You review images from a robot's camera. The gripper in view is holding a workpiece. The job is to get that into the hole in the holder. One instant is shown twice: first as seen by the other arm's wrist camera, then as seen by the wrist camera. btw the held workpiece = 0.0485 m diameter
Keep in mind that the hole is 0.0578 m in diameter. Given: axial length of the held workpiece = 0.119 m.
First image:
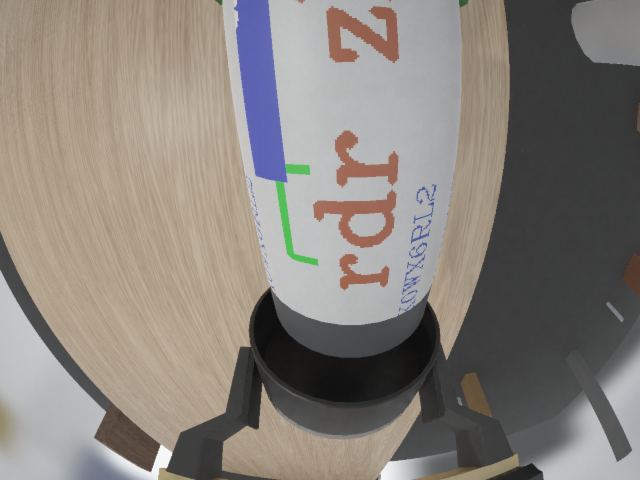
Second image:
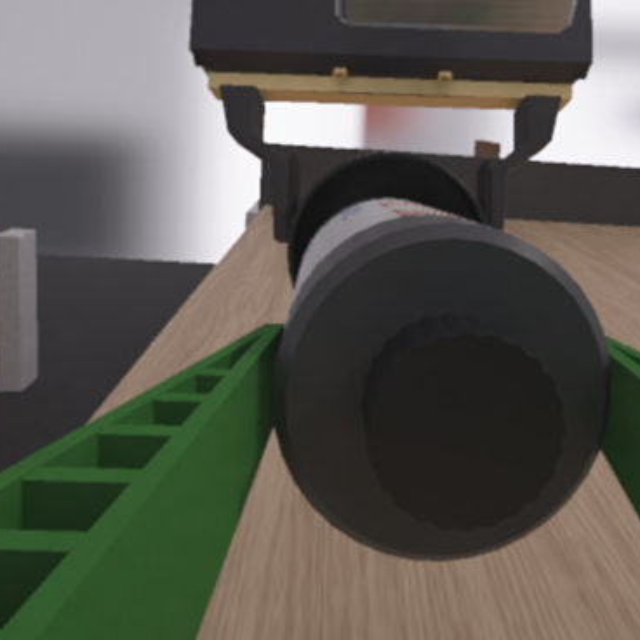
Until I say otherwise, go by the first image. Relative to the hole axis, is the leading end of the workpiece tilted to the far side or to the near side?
Far side

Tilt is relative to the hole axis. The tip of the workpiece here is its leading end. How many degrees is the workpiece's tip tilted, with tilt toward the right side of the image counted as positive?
4°

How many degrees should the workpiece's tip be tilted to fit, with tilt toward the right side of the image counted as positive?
-4°

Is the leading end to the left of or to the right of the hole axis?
Right

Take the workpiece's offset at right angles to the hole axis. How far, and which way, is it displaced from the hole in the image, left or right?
0.6 mm right

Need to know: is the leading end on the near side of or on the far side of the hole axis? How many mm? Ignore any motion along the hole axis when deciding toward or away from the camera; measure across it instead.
7.3 mm to the far side

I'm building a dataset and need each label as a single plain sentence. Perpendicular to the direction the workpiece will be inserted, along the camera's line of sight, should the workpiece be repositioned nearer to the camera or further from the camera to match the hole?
It should be repositioned nearer to the camera.
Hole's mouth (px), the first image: (346, 317)
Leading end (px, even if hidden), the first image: (350, 298)
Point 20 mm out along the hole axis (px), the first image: (351, 266)
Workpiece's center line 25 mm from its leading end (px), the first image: (350, 232)
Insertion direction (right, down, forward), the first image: [0.00, 0.84, 0.54]
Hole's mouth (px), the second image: (389, 254)
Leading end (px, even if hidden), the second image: (383, 279)
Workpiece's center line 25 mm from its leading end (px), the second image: (391, 294)
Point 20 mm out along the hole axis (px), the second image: (391, 266)
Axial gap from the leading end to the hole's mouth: 1.9 mm
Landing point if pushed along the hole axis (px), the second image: (383, 278)
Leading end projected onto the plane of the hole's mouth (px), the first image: (349, 302)
